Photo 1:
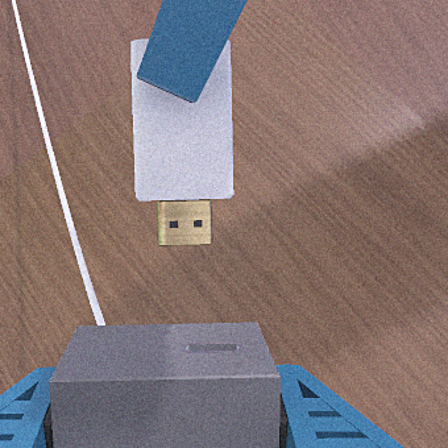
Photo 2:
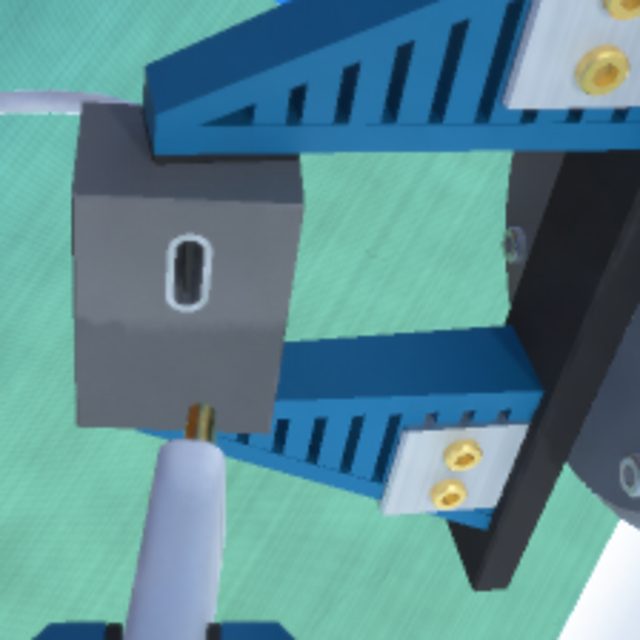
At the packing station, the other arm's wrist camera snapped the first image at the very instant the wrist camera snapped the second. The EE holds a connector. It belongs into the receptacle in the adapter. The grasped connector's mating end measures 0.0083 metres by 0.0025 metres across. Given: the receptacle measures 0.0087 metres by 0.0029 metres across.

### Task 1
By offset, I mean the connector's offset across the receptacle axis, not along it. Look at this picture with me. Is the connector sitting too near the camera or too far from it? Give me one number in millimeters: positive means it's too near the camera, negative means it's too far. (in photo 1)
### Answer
+2 mm
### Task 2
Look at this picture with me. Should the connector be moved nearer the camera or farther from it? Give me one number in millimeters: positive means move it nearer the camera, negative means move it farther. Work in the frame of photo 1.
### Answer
-2 mm
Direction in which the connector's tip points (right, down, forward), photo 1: [0.03, 1.00, 0.08]
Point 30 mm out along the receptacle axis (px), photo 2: x=186, y=514
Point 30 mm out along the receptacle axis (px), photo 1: x=211, y=160
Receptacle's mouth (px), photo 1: x=212, y=347
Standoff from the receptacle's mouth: 17 mm
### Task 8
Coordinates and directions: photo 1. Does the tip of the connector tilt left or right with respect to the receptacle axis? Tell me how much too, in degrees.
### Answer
1 degree right
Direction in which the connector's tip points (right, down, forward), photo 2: [0.13, -0.70, 0.70]
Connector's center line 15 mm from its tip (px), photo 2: x=181, y=566
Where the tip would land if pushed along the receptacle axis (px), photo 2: x=202, y=304
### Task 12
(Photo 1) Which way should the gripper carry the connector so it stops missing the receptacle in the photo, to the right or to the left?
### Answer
It should carry it to the right.
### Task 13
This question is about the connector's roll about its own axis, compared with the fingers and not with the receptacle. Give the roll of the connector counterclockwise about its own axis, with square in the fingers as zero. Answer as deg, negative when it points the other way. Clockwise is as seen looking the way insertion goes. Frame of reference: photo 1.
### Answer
0
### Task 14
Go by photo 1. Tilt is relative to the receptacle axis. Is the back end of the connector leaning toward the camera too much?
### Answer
No
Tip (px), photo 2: x=202, y=431
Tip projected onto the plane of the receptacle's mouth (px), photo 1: x=187, y=351
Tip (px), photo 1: x=185, y=245
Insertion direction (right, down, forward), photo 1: [0.02, 0.98, 0.20]
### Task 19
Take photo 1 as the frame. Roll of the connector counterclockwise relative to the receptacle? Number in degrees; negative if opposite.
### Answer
4
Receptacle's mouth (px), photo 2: x=188, y=273
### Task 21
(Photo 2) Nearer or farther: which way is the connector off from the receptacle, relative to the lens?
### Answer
Farther
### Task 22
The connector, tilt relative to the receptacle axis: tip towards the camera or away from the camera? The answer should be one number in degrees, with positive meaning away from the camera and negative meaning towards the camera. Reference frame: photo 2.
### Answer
0
